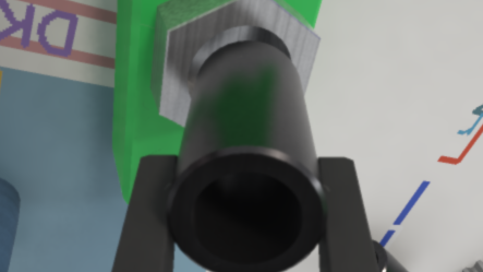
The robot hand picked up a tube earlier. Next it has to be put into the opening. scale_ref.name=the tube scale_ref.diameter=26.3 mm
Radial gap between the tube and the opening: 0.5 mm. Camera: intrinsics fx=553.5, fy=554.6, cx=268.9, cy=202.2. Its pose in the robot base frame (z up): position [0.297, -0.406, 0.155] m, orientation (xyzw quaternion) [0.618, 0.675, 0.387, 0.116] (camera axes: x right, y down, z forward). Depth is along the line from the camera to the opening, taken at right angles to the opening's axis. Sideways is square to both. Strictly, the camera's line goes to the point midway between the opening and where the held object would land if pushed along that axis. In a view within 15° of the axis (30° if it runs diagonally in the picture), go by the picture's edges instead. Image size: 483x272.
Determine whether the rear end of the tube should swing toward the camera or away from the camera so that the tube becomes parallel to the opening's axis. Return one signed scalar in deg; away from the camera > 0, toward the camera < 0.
18
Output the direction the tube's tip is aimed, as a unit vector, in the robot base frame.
[0.13, 0.33, -0.94]
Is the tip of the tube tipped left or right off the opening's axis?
right
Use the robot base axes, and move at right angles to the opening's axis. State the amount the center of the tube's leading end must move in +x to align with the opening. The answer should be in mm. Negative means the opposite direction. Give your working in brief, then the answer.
Move right ≈ 0.4 mm, along [-0.58, 0.81, 0.00]
Move away from the camera ≈ -0.9 mm, along [0.81, 0.58, 0.00]
x: 0.4 × -0.58 + -0.9 × 0.81 = -1.0 mm
=> -1.0
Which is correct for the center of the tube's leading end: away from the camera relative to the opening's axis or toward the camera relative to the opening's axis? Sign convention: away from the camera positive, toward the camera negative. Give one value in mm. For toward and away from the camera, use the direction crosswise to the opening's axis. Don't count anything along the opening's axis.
0.9
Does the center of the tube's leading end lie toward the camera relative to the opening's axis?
no
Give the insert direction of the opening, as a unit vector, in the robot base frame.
[0.00, 0.00, -1.00]
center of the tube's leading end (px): (248, 94)
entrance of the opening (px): (240, 77)
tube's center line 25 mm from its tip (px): (248, 140)
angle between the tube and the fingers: 27°
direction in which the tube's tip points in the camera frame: [-0.03, -0.54, 0.84]
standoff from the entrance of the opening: 6.3 mm
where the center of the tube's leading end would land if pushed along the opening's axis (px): (241, 80)
